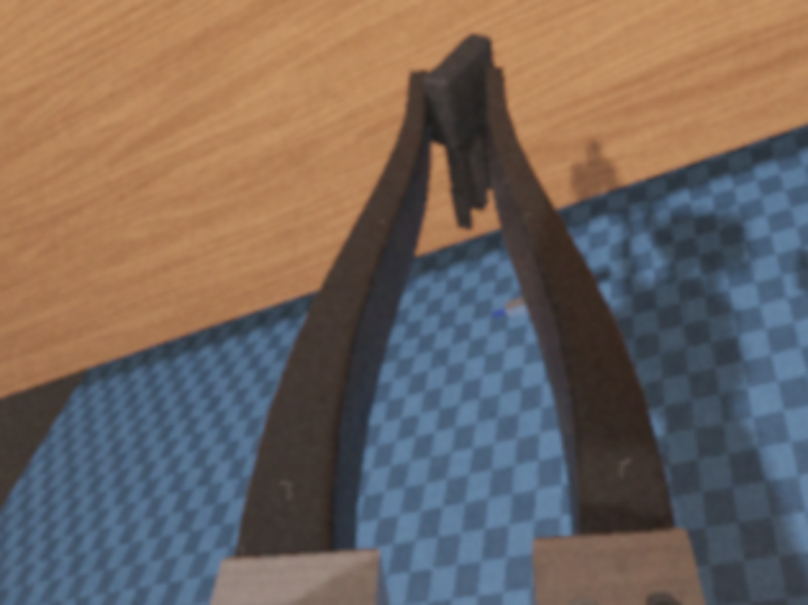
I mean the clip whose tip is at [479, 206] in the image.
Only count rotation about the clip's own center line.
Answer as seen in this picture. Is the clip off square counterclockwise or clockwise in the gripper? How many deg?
Clockwise, 29°
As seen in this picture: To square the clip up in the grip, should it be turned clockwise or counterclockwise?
Counterclockwise
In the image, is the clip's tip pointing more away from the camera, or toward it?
Away
